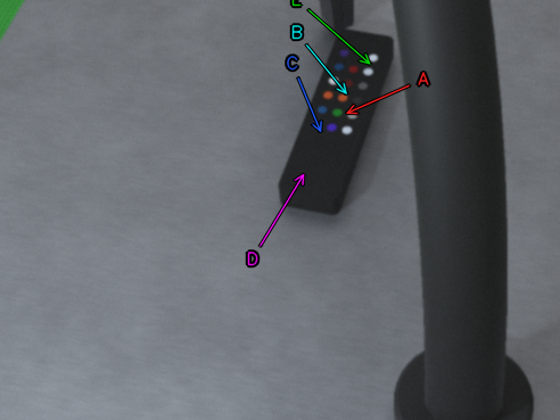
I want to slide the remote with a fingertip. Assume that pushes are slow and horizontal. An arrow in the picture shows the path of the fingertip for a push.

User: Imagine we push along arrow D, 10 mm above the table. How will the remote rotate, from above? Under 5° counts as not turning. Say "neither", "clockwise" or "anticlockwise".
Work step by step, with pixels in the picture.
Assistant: The push goes from (260, 245) to (303, 174).
In the picture, it goes mostly up.
The center of mass is at (339, 117).
The push's line passes through the center of mass.
Pushing up, through the center of mass, slides it with almost no turn.
Answer: neither
